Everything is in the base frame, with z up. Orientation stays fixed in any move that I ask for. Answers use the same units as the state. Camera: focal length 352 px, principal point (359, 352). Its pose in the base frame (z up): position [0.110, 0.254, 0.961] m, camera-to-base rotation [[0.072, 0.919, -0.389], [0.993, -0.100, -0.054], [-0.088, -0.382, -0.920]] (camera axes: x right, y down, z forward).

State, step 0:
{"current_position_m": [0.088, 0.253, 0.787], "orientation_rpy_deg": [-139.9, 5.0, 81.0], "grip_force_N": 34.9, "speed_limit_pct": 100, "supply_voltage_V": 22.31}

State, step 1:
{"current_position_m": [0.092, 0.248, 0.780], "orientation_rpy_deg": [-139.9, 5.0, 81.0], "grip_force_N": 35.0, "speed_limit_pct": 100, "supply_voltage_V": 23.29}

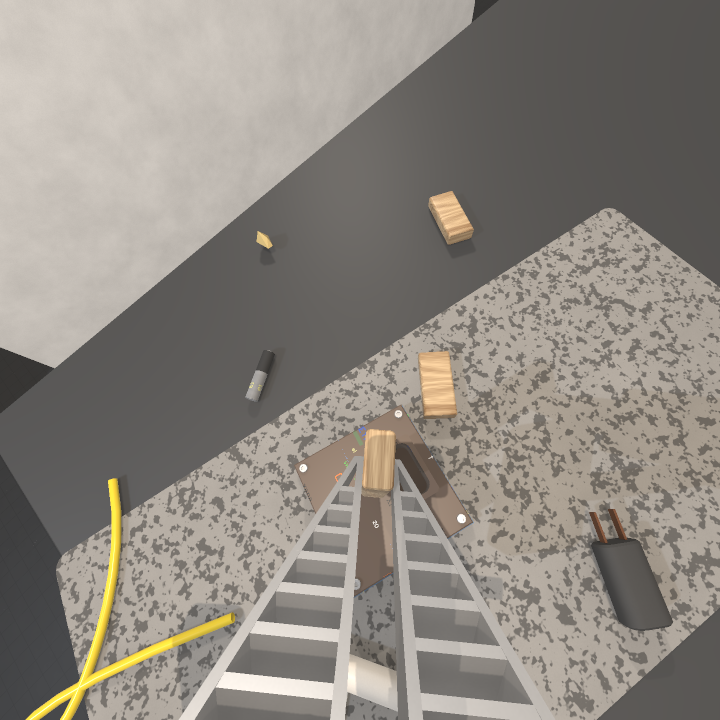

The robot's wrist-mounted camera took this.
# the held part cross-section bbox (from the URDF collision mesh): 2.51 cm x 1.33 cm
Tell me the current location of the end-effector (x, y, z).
[0.092, 0.248, 0.780]
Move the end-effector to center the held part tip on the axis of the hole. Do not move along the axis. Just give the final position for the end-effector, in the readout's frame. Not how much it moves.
[0.091, 0.266, 0.780]
